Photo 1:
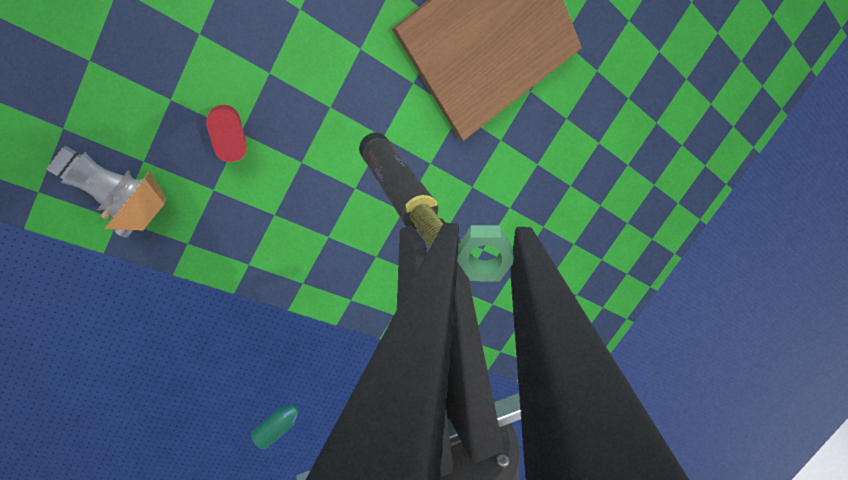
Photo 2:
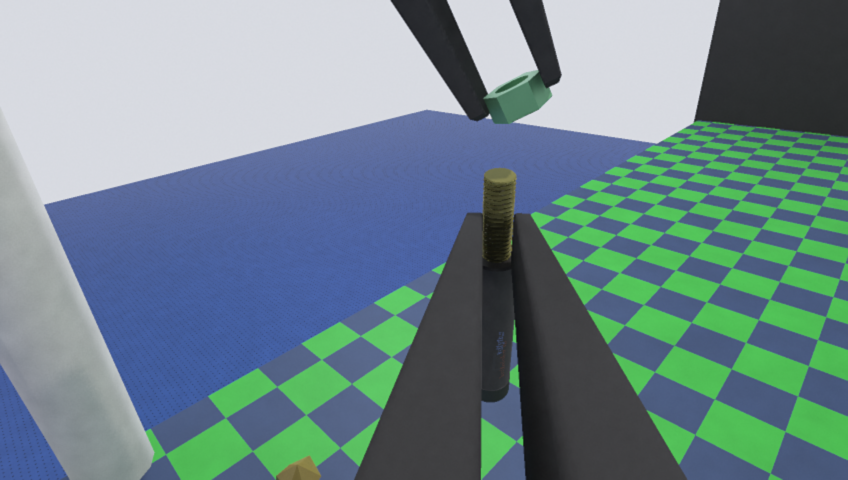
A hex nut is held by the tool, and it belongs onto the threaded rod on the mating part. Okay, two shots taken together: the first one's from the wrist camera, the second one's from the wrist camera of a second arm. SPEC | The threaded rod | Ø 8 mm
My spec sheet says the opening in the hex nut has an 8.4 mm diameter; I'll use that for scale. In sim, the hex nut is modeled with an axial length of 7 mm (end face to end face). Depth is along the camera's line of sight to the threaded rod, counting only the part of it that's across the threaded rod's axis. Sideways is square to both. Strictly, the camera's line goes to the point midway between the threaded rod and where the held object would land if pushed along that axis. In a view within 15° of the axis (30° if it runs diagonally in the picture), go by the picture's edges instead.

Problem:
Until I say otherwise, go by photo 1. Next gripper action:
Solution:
Tilt the hex nut's rear end 19° to the right and 21° away from the viewer, pivoting on its leading end. Move the hex nut 0.91 cm to the left and 0.57 cm away from the viewer. Then slide it straight on.
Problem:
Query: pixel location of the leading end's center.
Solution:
(485, 246)
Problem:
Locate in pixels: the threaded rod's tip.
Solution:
(449, 254)
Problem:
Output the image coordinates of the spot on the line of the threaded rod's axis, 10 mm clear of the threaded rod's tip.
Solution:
(463, 274)
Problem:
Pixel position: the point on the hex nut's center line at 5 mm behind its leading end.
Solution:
(485, 256)
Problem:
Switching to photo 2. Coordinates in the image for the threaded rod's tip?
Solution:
(500, 174)
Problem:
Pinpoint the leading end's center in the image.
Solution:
(523, 110)
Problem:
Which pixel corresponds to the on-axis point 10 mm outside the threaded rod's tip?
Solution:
(502, 135)
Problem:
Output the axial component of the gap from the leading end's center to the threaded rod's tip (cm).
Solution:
1.21 cm
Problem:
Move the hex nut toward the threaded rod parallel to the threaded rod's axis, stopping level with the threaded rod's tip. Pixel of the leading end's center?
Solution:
(519, 157)
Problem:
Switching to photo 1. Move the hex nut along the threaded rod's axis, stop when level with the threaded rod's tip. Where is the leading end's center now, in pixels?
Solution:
(465, 223)
